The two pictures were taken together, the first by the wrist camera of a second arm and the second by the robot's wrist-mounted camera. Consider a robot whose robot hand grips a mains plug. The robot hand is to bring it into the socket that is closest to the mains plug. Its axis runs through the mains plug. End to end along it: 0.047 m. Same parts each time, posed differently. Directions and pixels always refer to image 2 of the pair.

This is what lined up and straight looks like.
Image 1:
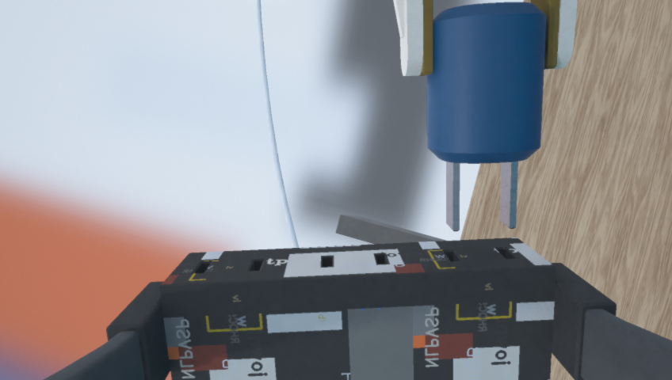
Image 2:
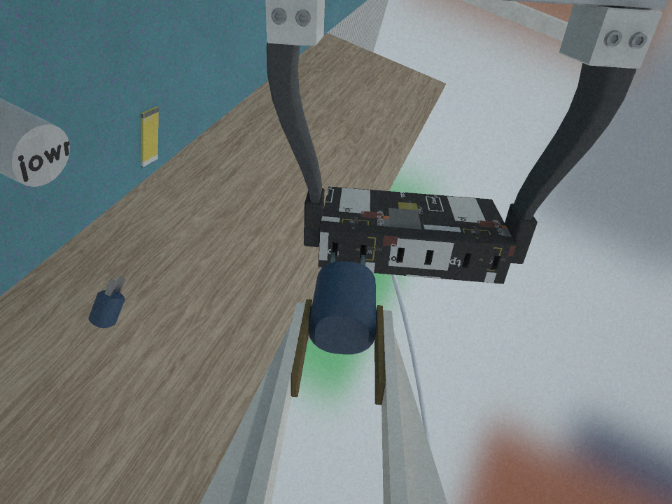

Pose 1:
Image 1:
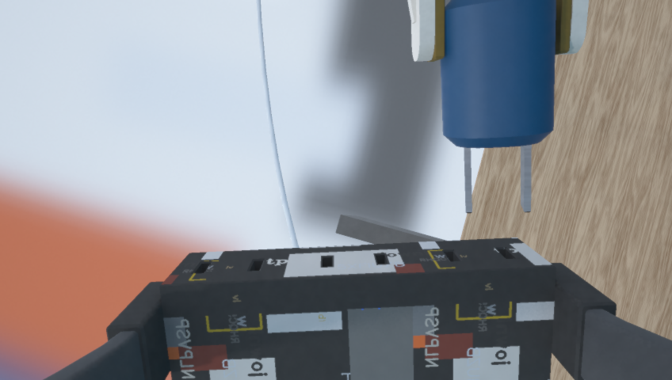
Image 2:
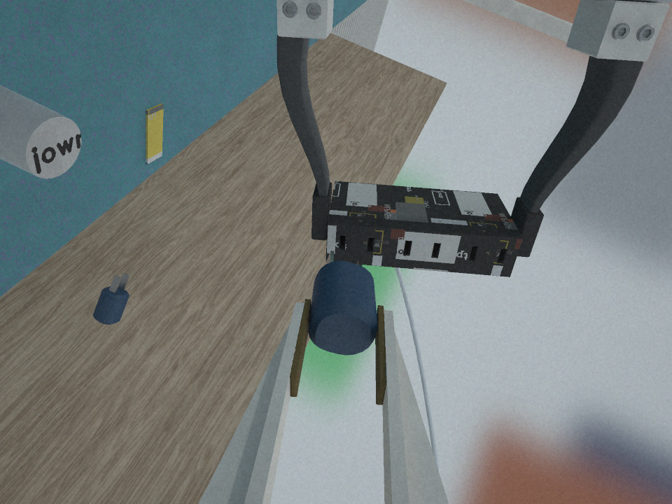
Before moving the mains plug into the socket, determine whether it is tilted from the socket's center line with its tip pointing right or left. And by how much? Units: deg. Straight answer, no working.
2.5 degrees left

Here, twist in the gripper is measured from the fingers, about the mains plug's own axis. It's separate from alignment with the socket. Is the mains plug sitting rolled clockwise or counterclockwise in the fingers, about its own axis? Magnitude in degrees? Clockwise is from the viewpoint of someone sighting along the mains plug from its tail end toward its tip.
15.3 degrees clockwise

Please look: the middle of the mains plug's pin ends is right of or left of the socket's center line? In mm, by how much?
4.8 mm left

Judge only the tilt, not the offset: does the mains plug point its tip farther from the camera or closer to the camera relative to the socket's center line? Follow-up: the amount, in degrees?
1.4 degrees farther

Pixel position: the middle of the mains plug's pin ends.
(344, 260)

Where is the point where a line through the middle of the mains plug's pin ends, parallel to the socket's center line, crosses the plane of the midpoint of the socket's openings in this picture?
(345, 248)
